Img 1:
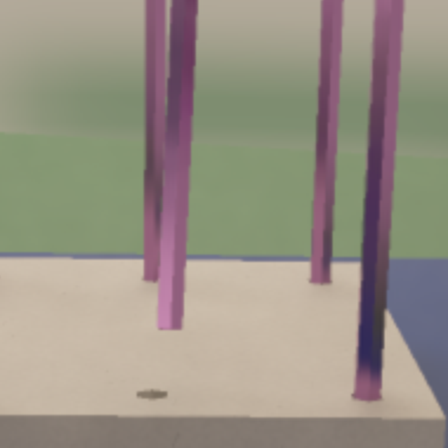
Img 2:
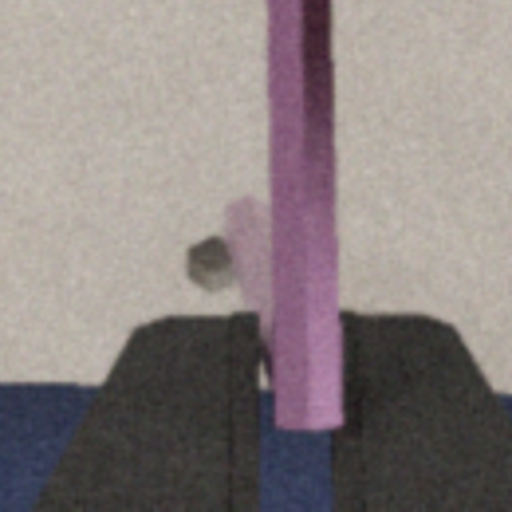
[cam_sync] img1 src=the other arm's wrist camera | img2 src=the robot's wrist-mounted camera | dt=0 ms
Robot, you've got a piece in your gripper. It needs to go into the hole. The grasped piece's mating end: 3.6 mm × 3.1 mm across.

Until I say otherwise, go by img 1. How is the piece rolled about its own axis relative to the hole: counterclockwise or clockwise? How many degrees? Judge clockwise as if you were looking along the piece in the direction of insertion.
2° counterclockwise

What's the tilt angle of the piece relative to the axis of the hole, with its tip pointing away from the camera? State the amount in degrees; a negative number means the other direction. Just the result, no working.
-10

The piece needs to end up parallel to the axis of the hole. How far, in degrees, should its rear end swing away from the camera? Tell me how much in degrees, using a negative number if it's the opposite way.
-10

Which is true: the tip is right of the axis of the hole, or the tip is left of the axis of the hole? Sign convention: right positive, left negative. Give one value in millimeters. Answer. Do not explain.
2

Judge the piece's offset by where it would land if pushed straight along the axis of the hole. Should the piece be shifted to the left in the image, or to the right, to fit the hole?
It should be shifted to the left.

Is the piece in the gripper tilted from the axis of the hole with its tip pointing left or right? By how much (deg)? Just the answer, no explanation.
2° left

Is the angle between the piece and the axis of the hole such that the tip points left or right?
Left

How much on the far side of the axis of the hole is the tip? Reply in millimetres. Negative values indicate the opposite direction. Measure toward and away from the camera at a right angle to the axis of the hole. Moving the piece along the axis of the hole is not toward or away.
5
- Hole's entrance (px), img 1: (152, 394)
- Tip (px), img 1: (169, 329)
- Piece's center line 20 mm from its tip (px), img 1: (177, 159)
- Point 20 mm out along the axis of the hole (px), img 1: (153, 226)
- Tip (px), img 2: (247, 220)
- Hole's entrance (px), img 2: (214, 264)
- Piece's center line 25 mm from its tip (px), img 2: (270, 283)
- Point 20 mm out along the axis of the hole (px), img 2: (213, 376)
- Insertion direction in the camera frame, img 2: [-0.01, -0.08, 1.00]
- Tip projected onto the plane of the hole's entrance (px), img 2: (246, 188)
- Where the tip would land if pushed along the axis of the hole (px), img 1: (169, 382)
